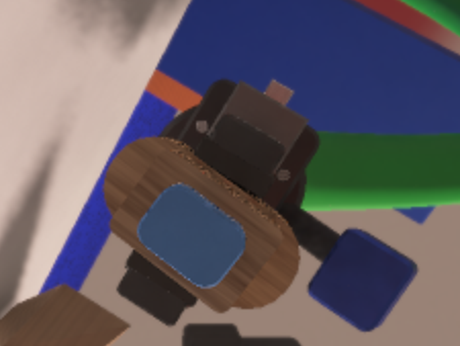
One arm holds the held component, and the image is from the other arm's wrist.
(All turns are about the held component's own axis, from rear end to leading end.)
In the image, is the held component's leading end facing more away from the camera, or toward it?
toward

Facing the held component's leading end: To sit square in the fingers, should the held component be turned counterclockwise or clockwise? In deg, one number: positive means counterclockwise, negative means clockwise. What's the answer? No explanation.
5
